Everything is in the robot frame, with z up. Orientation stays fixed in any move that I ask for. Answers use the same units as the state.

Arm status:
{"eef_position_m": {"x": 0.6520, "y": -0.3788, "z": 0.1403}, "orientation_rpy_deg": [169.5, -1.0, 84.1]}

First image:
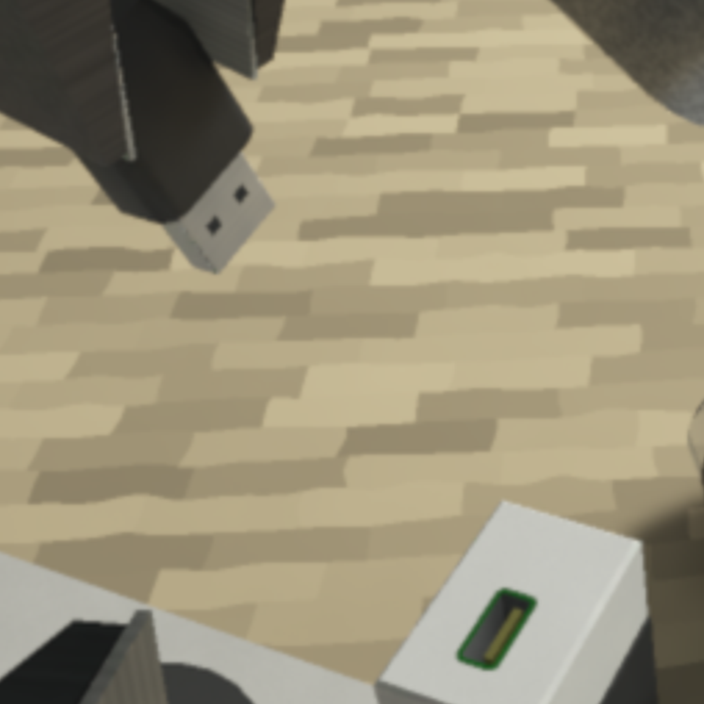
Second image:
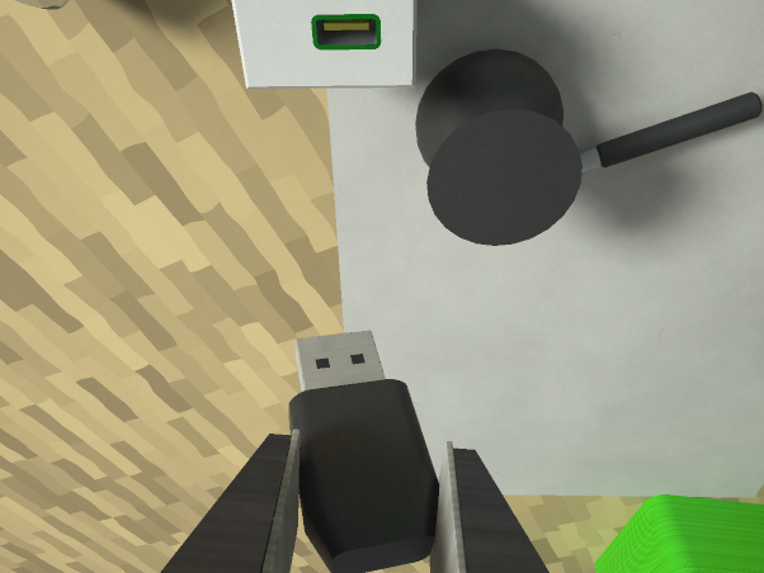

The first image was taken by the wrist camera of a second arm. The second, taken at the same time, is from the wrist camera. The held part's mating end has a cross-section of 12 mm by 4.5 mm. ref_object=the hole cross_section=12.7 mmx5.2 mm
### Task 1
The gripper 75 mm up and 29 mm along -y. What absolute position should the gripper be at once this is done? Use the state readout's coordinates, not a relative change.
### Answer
{"x": 0.6520, "y": -0.4078, "z": 0.2153}
